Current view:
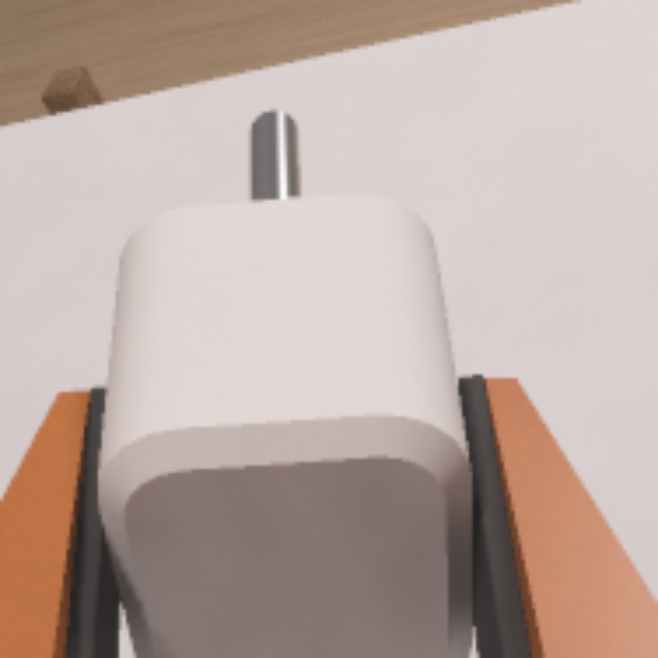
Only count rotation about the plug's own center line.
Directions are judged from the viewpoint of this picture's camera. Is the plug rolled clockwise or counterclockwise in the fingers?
counterclockwise
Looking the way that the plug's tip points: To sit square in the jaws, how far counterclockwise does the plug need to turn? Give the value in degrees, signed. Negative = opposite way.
-3
